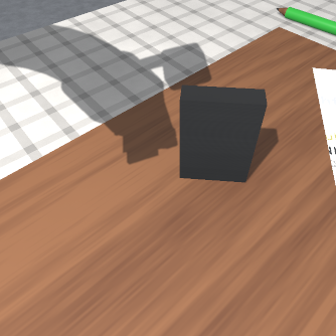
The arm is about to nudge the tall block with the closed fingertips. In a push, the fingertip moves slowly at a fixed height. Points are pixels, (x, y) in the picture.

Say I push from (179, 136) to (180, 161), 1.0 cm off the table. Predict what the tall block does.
It slides, and turns counterclockwise by about 25° (seen from above).
